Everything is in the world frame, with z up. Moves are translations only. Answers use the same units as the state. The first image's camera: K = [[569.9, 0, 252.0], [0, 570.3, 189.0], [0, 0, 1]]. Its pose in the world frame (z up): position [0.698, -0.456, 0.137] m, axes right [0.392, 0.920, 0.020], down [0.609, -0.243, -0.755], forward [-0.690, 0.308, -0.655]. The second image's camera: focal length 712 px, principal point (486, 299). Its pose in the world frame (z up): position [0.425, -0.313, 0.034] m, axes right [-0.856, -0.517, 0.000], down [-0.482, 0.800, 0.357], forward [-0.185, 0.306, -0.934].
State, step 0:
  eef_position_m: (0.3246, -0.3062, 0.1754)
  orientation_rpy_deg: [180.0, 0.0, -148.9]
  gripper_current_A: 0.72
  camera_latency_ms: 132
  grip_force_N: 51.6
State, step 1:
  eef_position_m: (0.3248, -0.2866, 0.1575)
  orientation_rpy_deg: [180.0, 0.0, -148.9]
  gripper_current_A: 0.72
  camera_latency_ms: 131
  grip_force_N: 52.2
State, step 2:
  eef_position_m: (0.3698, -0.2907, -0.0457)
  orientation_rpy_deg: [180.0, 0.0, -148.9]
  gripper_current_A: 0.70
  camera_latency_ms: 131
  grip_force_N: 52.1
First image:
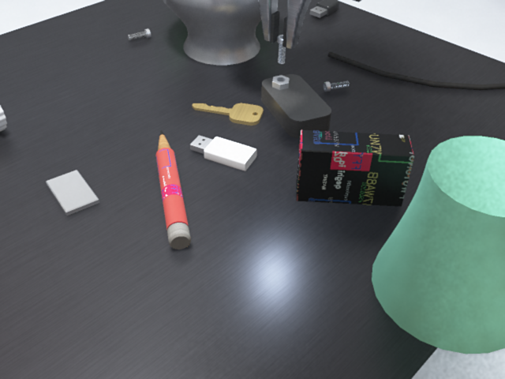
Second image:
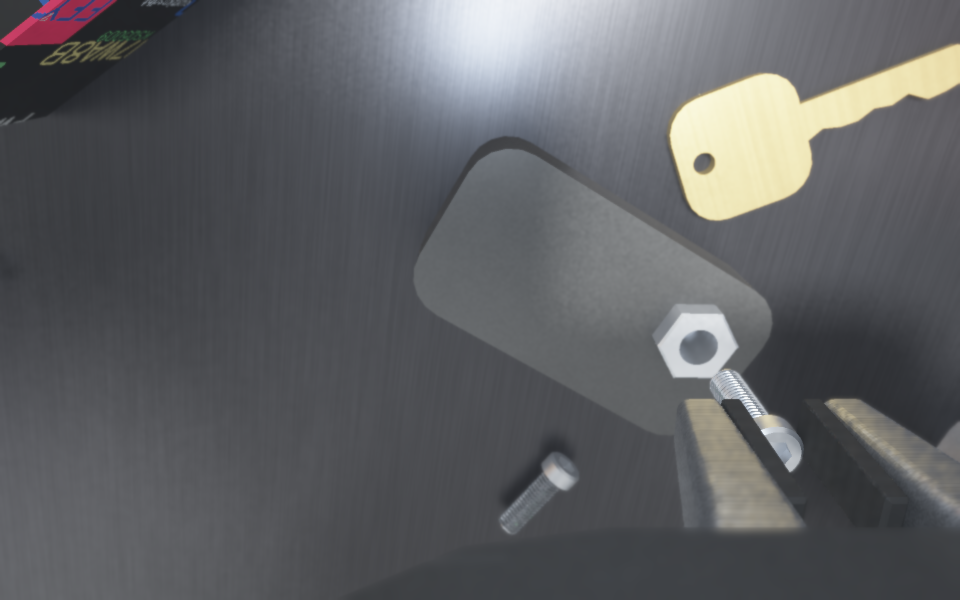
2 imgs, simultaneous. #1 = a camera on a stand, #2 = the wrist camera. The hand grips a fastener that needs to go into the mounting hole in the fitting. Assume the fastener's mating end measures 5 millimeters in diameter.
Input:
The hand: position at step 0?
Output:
(0.3246, -0.3062, 0.1754)
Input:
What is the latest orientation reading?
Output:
[180.0, 0.0, -148.9]
